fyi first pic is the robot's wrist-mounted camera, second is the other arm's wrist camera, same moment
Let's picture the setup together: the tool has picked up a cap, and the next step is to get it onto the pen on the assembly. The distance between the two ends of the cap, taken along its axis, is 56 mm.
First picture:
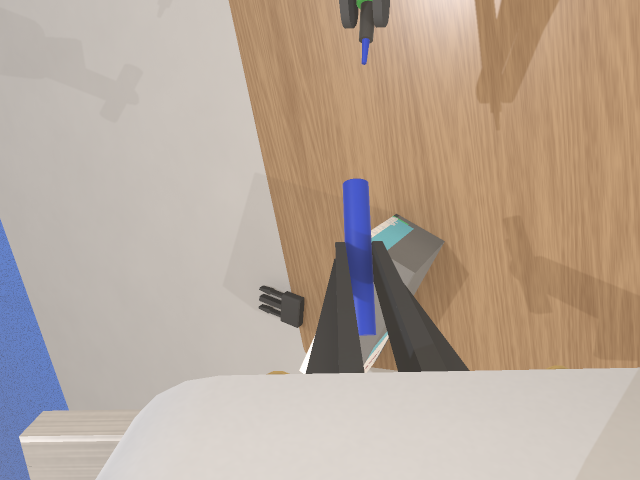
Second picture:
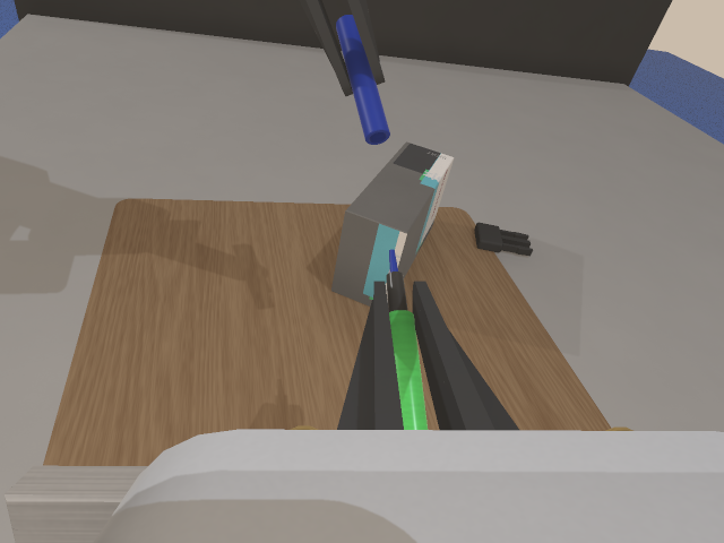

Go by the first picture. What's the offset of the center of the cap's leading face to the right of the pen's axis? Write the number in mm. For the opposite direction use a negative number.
0
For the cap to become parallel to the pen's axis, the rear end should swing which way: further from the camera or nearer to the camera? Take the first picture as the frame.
Further
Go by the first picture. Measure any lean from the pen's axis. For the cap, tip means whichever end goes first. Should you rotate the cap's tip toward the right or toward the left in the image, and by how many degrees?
Toward the right, 6°
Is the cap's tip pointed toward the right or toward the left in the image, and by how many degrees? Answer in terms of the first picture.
Toward the left, 6°
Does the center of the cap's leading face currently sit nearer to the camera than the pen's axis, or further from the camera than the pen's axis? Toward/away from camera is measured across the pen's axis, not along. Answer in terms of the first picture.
Nearer
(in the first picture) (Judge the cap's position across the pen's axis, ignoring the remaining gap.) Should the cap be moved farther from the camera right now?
Yes
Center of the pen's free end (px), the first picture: (364, 63)
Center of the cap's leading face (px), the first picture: (355, 183)
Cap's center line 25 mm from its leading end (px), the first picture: (358, 247)
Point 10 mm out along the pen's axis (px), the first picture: (362, 88)
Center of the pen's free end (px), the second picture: (391, 250)
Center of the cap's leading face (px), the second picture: (377, 137)
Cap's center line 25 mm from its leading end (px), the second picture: (363, 84)
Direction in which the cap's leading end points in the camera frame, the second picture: [0.22, 0.93, -0.31]
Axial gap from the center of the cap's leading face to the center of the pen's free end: 48 mm
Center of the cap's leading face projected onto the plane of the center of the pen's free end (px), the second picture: (389, 246)
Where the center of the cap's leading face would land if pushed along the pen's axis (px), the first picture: (364, 59)
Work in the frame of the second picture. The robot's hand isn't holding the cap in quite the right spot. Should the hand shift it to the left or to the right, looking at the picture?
It should shift it to the right.
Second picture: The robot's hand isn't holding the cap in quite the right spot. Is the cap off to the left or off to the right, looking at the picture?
It's off to the left.
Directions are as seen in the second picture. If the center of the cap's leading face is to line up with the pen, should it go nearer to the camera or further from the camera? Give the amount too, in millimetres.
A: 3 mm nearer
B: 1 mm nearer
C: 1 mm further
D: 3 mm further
D
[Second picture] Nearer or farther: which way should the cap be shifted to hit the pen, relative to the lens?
Farther
